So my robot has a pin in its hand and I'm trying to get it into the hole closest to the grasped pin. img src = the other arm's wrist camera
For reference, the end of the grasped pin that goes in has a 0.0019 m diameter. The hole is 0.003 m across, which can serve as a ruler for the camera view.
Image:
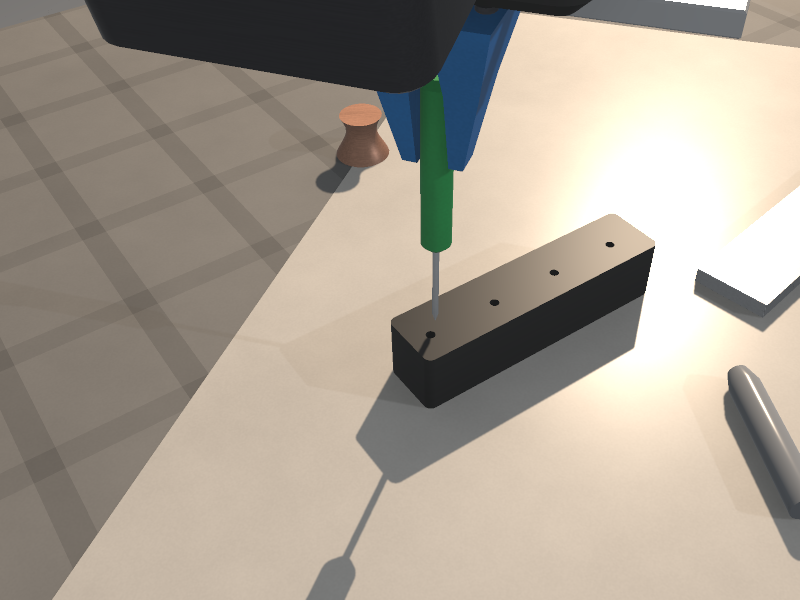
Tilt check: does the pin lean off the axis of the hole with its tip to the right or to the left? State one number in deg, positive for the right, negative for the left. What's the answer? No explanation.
-1

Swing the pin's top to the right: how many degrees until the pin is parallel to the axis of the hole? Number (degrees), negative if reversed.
-1

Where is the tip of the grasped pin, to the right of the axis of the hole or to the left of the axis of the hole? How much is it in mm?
right, 1.4 mm

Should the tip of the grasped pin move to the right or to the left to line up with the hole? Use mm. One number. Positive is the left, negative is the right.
1.4

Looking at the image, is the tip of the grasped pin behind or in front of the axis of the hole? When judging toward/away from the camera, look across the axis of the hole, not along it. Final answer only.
behind

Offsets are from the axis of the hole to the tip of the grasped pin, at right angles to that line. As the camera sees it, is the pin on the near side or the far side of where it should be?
the far side

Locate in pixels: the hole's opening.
[430, 334]

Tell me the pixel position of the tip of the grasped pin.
[435, 320]

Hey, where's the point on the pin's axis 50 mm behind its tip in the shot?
[436, 183]

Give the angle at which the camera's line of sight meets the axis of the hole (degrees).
45°

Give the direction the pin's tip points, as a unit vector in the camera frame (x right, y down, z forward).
[0.02, 0.75, 0.67]

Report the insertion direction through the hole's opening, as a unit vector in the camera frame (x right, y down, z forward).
[0.03, 0.74, 0.67]

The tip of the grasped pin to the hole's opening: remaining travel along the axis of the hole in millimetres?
2.6 mm

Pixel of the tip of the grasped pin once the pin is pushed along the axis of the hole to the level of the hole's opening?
[435, 326]

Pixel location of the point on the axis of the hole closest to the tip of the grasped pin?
[430, 328]
